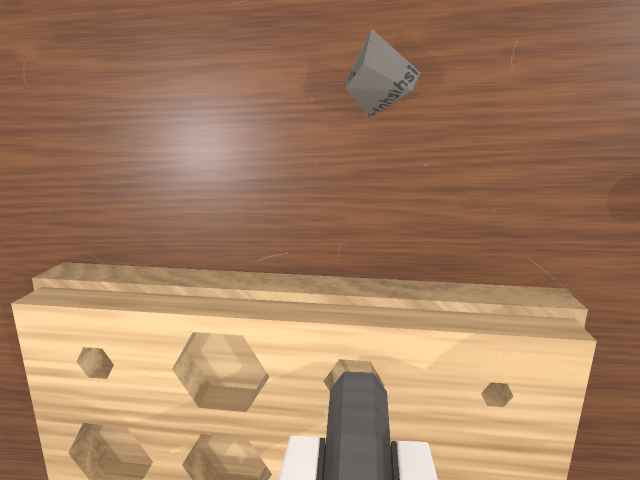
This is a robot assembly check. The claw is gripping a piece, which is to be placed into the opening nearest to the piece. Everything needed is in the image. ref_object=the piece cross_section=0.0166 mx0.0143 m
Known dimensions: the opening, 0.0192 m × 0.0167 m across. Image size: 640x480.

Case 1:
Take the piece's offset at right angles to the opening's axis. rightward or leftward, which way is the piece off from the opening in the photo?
rightward
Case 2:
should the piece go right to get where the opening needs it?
no
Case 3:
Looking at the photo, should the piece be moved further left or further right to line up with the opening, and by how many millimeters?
Further left, 2 mm
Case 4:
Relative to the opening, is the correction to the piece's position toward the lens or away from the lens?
Away from the lens
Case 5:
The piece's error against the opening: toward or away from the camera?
Toward
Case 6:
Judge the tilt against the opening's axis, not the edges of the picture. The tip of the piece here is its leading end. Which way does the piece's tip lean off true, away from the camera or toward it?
Toward
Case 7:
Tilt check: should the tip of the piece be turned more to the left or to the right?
right
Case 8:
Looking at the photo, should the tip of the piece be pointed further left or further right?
It should be pointed further right.
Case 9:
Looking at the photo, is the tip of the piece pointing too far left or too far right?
It's pointing too far left.
